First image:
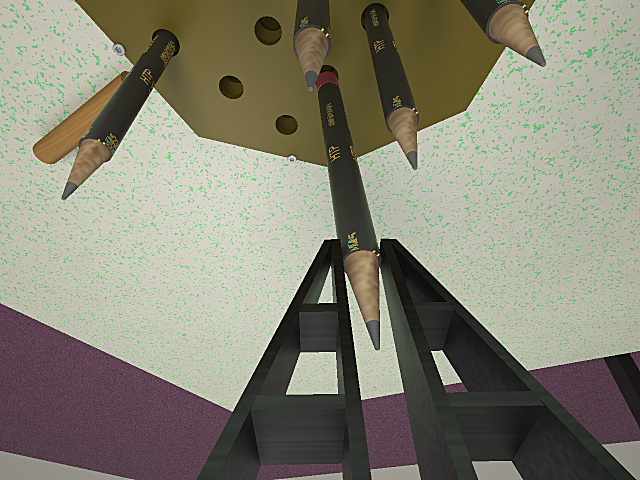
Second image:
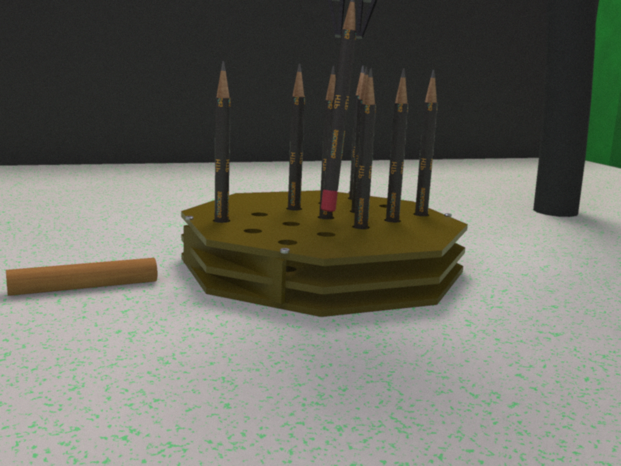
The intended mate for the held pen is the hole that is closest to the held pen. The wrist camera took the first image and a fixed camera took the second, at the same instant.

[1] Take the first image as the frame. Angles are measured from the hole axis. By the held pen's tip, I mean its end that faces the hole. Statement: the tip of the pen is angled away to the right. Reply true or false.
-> false

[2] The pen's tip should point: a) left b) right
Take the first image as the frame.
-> b

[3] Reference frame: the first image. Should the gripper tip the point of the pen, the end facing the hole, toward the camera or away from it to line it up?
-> Toward the camera

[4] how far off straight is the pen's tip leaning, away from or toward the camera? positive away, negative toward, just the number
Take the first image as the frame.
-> +5°

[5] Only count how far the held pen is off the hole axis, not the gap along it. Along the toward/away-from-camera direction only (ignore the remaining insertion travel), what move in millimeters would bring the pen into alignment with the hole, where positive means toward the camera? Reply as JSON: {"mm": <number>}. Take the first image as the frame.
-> {"mm": -5.0}

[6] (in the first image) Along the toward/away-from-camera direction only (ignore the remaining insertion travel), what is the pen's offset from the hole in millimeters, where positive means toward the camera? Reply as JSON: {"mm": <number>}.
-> {"mm": 5.0}

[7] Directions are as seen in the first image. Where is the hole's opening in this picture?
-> [326, 77]

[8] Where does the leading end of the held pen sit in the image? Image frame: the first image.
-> [326, 81]

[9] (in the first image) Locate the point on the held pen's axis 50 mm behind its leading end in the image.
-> [336, 132]

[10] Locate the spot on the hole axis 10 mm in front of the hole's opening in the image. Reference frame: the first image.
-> [326, 87]

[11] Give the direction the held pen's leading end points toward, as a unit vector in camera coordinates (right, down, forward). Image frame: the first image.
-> [-0.06, -0.68, 0.73]

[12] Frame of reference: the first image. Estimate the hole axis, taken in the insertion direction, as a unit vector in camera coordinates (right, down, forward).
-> [0.00, -0.75, 0.66]

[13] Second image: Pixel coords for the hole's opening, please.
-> [326, 234]

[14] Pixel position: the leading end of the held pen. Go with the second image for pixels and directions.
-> [328, 210]

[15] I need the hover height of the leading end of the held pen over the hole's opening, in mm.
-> 14.9 mm

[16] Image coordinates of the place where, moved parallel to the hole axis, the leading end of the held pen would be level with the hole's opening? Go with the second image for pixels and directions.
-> [327, 232]

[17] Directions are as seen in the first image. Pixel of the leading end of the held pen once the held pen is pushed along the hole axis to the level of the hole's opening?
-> [326, 67]

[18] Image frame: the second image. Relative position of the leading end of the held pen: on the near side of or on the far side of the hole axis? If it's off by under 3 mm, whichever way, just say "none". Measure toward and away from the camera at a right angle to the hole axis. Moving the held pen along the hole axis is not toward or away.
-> far side
